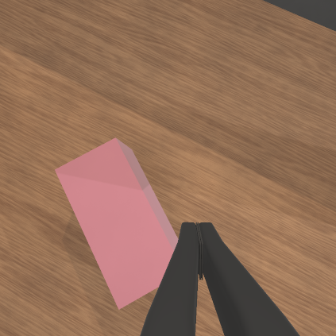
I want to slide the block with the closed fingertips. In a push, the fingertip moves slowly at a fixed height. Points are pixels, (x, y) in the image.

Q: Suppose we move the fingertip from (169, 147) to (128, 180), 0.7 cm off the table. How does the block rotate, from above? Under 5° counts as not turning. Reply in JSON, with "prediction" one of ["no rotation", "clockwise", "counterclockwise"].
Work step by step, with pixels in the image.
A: In the image, it goes mostly left.
The center of mass is at (126, 213). Projected to the push's height, it's at (132, 210).
The push's line passes above the center of mass.
Pushing left, above the center of mass, turns it counterclockwise.
Answer: {"prediction": "counterclockwise"}
